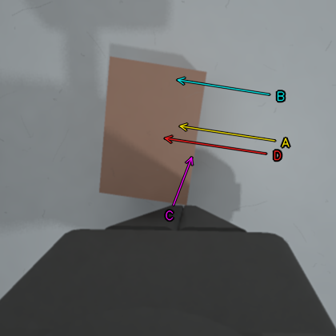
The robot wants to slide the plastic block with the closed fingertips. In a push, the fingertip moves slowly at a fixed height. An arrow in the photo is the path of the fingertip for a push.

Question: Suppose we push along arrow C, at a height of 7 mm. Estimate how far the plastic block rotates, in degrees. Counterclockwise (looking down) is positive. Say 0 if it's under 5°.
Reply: 8
